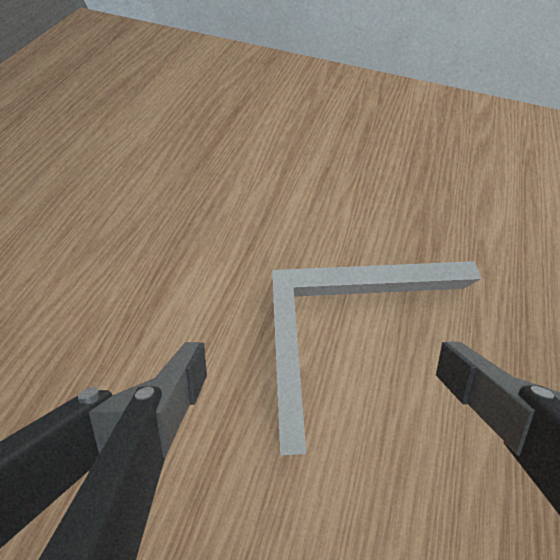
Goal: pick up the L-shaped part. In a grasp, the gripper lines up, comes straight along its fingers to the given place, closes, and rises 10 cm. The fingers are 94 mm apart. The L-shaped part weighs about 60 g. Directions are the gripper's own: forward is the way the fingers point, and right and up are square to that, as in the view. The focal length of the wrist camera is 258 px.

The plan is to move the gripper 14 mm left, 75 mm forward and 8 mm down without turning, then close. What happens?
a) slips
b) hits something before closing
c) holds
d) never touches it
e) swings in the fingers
c

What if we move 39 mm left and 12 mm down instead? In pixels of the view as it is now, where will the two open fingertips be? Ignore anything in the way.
(115, 384) and (341, 383)

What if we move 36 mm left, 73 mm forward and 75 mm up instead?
(167, 178) and (326, 178)
